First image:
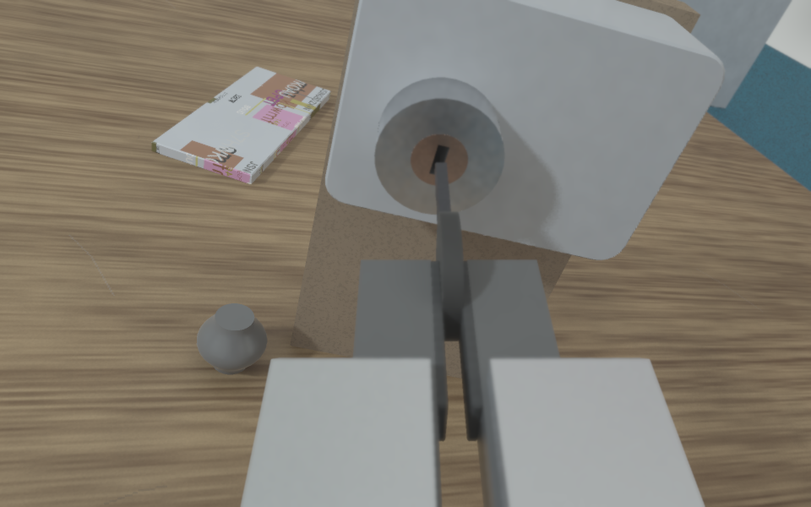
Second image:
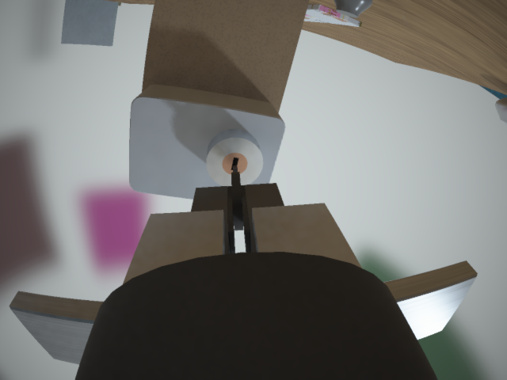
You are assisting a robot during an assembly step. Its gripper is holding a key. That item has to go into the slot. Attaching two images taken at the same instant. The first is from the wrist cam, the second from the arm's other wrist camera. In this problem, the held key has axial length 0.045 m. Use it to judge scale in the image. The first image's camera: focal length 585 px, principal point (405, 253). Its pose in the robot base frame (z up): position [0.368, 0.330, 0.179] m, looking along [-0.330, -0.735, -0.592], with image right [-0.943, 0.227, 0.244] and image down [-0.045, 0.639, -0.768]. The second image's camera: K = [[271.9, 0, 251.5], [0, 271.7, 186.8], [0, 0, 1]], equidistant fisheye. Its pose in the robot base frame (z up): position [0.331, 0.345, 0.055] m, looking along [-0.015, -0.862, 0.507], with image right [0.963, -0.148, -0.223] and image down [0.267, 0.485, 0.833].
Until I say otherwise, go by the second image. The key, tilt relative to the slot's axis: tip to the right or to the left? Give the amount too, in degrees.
Right, 1°

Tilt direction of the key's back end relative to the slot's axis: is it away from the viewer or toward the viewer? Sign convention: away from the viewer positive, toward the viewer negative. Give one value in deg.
-6

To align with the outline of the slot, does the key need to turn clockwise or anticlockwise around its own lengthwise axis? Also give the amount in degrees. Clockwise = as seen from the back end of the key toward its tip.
Clockwise, 14°

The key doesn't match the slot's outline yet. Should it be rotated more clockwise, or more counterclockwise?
It should be rotated more clockwise.
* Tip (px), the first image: (440, 168)
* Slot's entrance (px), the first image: (439, 160)
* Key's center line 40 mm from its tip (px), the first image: (449, 300)
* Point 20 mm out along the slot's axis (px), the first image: (441, 207)
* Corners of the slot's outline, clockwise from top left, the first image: (438, 144), (449, 147), (440, 176), (429, 173)
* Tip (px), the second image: (235, 167)
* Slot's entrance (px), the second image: (234, 164)
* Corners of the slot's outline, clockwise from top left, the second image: (233, 157), (238, 157), (236, 170), (230, 170)
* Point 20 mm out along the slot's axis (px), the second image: (237, 184)
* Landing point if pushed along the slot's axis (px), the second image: (234, 164)
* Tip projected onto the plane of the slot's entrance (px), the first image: (439, 160)
